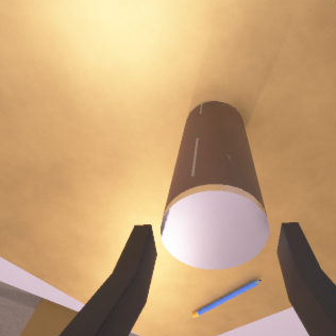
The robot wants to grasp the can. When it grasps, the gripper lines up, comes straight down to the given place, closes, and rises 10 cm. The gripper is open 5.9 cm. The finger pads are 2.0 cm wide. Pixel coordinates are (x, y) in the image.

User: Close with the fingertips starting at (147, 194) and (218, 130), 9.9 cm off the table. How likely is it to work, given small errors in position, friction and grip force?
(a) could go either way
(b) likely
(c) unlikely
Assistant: c
